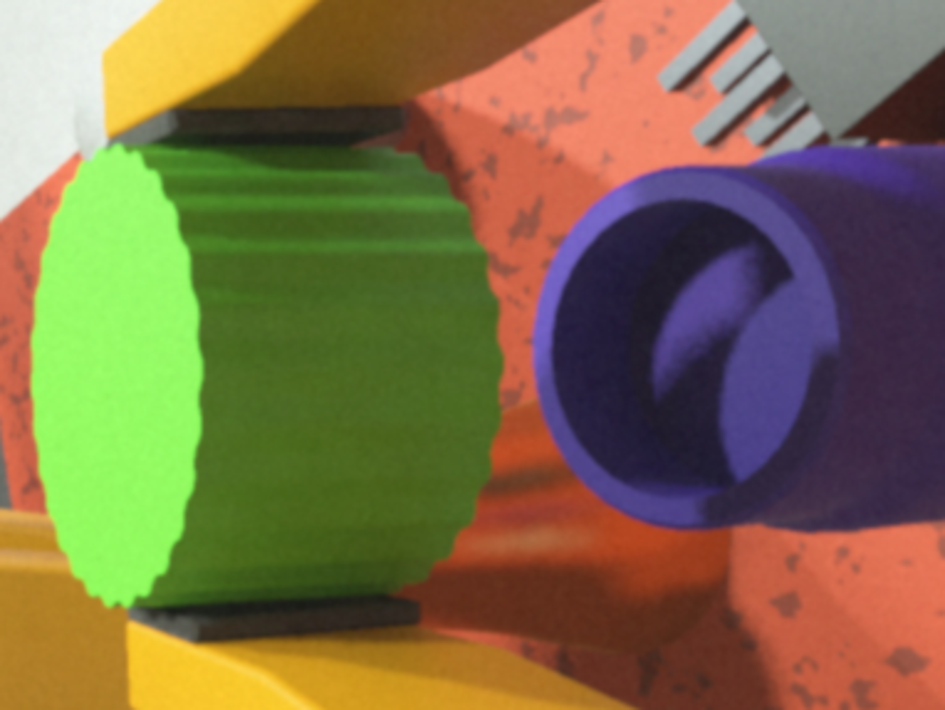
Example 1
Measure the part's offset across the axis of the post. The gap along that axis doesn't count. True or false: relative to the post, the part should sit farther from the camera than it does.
False

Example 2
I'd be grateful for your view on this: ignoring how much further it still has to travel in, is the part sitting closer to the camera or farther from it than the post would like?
farther

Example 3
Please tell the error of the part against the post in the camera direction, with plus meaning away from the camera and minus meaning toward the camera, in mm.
+6.6 mm

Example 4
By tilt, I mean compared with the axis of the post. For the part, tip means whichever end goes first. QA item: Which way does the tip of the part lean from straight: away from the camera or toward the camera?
The tip leans 8° toward the camera.

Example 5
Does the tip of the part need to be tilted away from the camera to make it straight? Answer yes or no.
yes

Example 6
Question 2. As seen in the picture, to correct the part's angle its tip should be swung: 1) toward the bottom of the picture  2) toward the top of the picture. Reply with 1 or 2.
2
